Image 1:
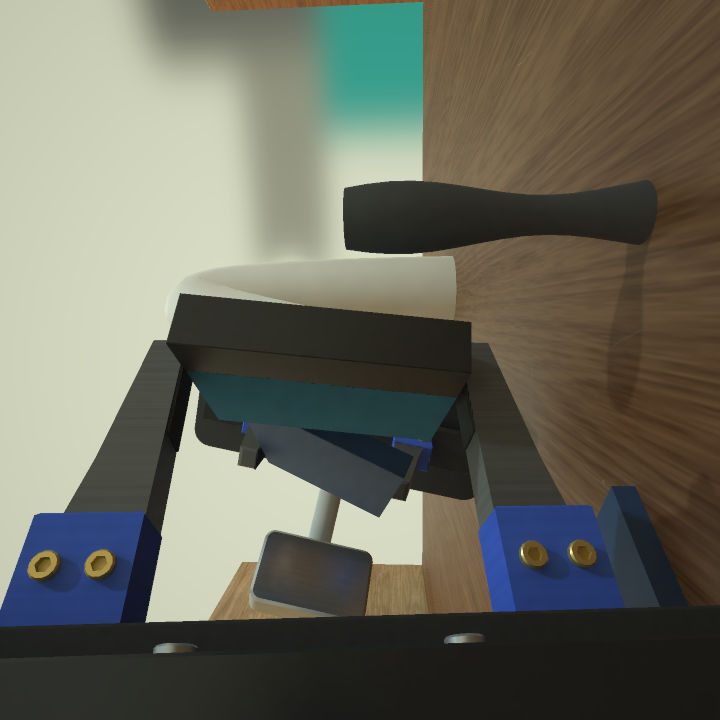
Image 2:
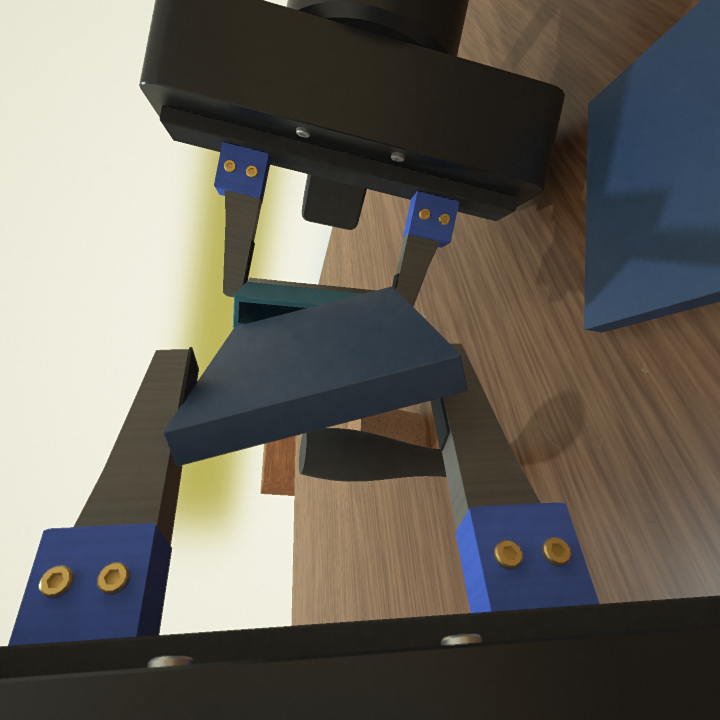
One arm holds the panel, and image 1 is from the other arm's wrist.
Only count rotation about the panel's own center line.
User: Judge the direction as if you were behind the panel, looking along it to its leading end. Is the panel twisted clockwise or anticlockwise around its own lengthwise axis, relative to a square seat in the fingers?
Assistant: Anticlockwise
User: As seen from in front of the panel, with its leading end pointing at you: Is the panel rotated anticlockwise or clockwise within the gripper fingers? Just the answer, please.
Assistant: Clockwise
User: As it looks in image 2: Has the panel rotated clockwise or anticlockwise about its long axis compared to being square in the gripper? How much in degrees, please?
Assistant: Anticlockwise, 14°
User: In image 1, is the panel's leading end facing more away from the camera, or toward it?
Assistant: Toward
